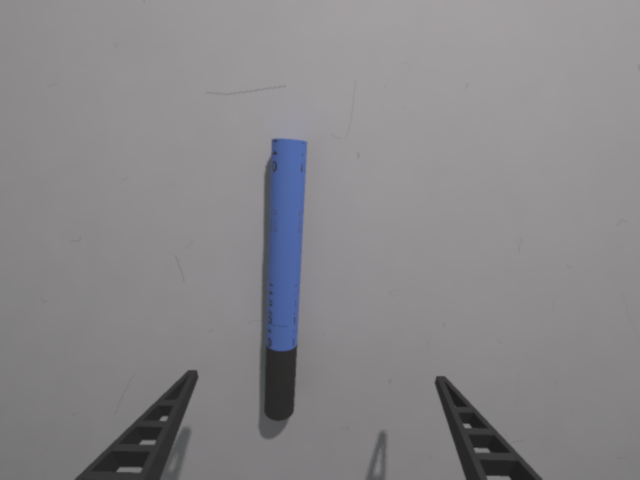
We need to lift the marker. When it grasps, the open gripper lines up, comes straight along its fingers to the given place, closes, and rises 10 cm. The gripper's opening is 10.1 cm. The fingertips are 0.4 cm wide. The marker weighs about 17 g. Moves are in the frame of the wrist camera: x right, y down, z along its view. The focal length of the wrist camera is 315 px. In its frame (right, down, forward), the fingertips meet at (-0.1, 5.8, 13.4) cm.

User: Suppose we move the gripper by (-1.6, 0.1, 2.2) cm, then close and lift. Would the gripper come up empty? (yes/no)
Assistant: yes

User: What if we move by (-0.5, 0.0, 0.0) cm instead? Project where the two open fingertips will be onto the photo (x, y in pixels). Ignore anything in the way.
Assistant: (185, 373) and (423, 379)

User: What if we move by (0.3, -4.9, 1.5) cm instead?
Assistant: (216, 256) and (429, 261)
